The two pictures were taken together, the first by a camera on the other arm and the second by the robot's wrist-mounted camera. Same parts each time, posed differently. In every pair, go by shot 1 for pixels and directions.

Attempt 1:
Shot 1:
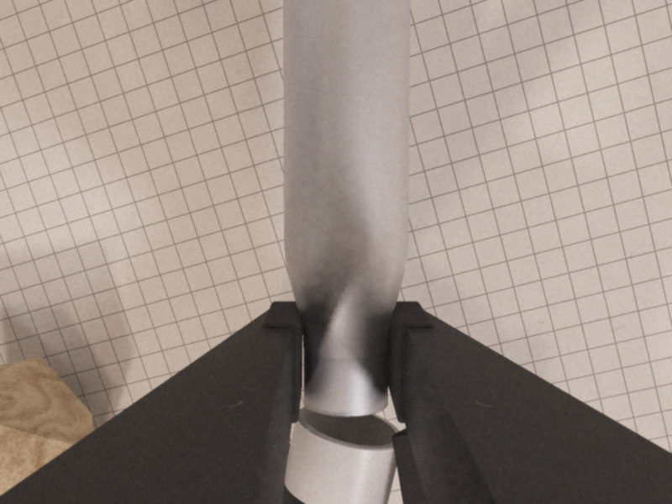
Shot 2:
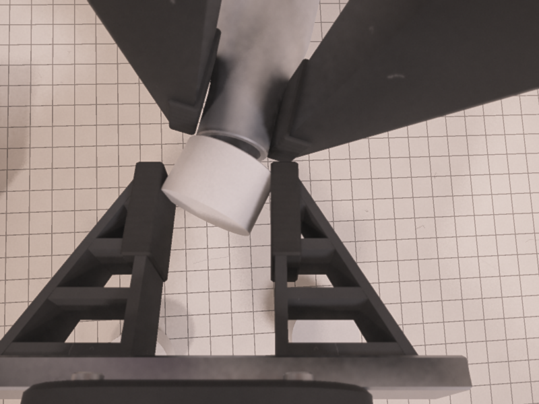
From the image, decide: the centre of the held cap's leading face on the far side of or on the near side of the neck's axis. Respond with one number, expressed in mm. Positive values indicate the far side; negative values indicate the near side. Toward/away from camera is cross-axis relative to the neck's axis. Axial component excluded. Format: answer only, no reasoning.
-2

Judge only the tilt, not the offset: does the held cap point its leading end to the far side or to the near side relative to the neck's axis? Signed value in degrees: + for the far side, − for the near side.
-3

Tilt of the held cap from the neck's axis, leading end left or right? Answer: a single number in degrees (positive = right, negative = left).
12

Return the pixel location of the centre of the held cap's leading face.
(350, 424)

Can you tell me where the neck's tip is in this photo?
(345, 404)

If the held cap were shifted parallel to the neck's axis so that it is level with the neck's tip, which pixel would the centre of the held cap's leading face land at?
(350, 407)

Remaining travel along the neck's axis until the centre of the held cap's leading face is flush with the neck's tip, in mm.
4 mm

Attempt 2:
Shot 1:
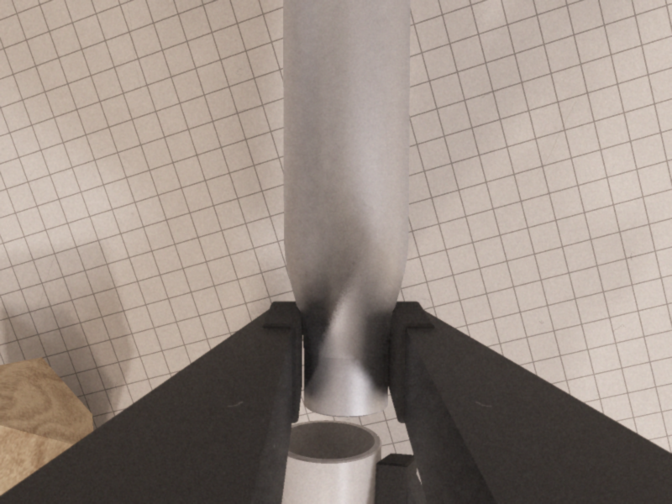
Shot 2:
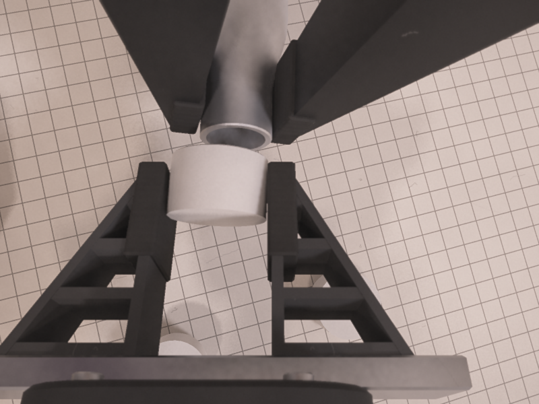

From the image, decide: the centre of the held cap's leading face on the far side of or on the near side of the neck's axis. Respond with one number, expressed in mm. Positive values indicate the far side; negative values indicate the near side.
-3

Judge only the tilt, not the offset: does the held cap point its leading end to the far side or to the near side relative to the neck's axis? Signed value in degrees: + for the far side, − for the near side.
-2

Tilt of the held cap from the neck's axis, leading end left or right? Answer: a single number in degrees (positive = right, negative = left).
1

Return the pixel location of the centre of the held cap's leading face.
(327, 439)

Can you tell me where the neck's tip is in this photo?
(345, 404)

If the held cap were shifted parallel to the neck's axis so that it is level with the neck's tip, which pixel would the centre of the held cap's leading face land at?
(327, 408)

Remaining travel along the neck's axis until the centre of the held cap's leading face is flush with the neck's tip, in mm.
7 mm

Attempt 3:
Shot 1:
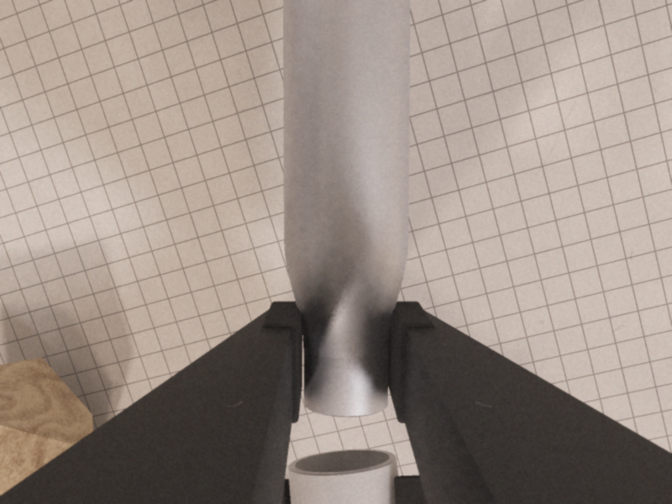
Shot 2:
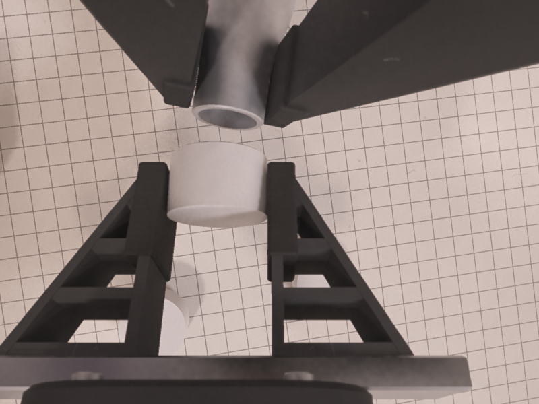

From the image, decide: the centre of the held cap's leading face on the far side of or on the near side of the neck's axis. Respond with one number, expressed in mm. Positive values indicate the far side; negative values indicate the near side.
-3

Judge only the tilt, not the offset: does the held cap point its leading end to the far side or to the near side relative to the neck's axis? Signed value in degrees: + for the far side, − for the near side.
9

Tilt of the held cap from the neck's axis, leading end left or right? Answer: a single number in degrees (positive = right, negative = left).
-6

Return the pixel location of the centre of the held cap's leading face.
(342, 460)

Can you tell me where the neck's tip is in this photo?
(345, 404)

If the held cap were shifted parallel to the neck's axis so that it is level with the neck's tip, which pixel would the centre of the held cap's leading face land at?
(342, 408)

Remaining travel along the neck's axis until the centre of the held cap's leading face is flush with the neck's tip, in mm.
11 mm

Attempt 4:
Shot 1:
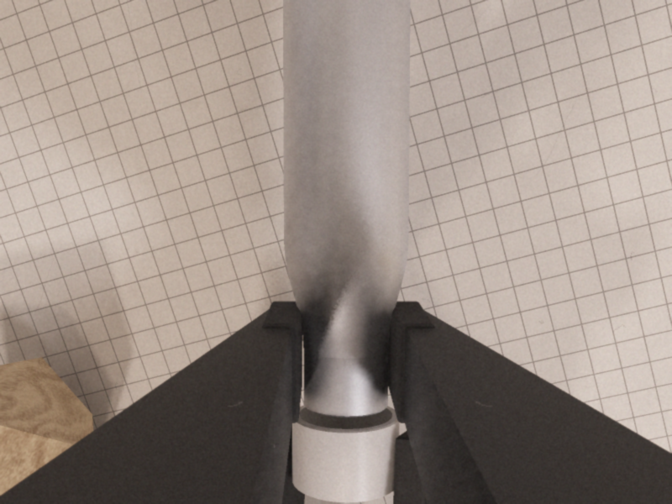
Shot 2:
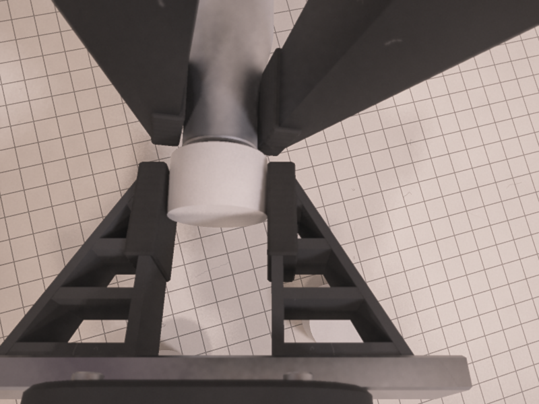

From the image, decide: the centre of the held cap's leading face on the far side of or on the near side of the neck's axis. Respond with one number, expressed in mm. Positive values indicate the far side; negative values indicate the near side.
0

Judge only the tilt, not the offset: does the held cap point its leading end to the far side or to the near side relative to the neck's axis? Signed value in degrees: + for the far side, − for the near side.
0

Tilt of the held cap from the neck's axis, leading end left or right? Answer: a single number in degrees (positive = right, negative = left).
0

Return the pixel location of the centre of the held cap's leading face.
(345, 413)

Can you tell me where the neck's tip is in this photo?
(345, 404)

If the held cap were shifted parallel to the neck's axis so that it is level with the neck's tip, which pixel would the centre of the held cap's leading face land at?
(345, 404)

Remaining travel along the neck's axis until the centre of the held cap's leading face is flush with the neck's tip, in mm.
2 mm

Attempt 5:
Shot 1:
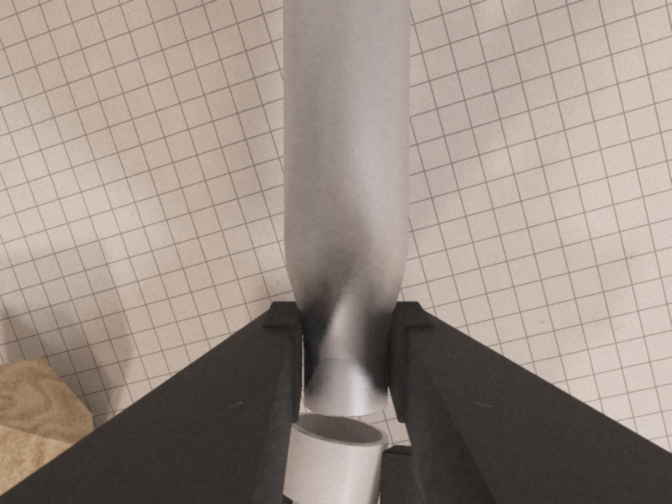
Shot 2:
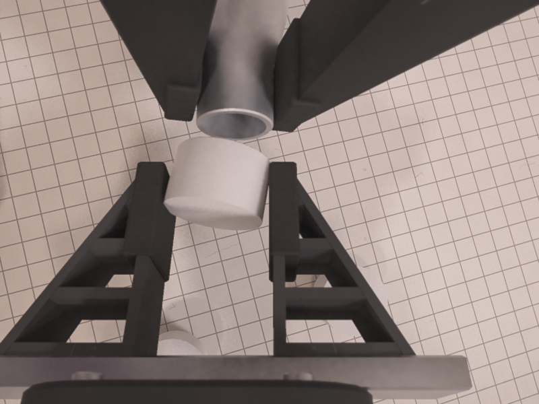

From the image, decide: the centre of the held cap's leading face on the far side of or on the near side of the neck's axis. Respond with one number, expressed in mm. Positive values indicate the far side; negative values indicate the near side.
5

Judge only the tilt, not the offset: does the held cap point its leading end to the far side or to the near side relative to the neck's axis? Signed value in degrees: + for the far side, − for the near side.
4

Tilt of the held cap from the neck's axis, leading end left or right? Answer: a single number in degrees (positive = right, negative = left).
10

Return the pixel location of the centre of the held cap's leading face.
(338, 427)

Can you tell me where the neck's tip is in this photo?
(345, 404)

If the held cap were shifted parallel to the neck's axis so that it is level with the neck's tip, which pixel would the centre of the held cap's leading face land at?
(338, 398)

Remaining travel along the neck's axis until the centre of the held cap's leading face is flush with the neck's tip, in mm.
7 mm

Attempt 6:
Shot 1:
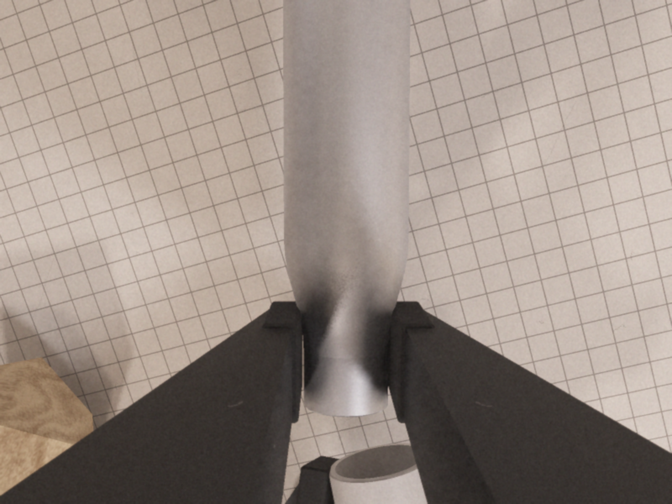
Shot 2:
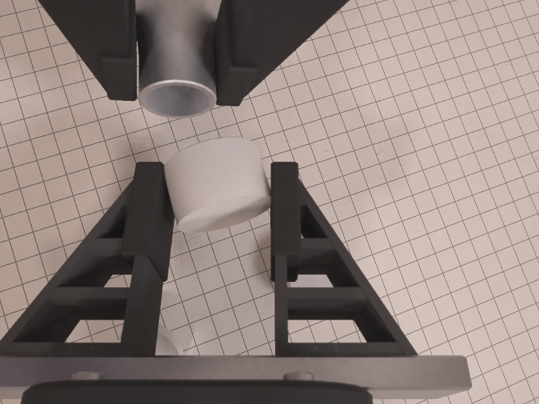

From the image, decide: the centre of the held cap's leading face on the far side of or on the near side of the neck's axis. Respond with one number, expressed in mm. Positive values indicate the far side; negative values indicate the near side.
4

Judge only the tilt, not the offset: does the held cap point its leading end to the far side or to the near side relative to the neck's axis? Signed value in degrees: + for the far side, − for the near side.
3

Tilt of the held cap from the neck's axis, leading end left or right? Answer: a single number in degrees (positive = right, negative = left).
-12

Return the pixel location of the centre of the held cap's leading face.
(379, 460)

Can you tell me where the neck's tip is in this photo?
(345, 404)

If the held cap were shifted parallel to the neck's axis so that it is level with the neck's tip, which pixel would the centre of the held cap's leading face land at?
(379, 400)

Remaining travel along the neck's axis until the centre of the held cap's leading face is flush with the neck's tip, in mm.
14 mm
